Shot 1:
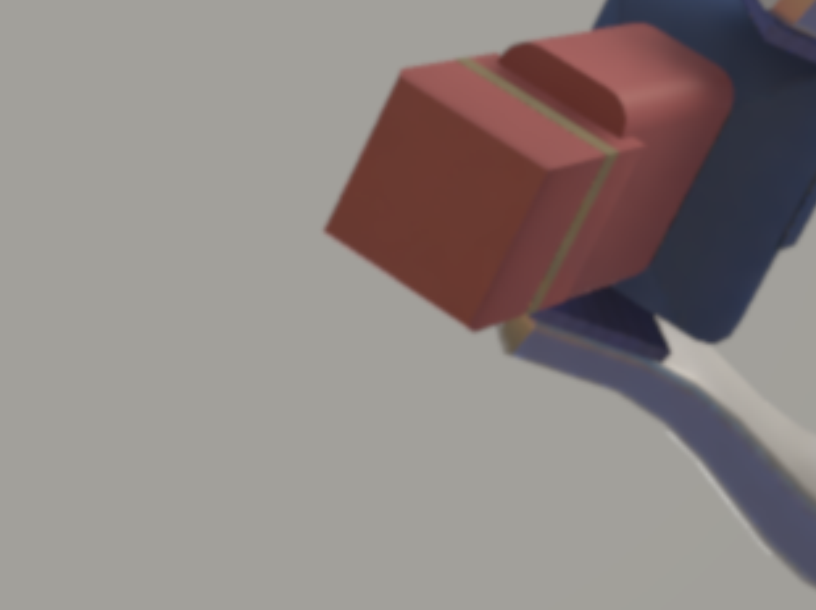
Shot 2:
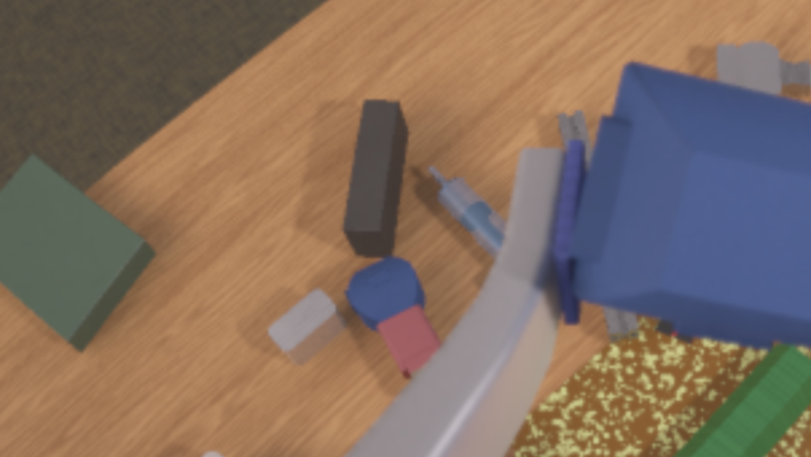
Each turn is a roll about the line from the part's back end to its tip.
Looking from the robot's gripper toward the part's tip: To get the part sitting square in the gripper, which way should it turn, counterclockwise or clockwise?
counterclockwise
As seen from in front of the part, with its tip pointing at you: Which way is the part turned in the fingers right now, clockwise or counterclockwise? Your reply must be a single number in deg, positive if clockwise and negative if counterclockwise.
-13
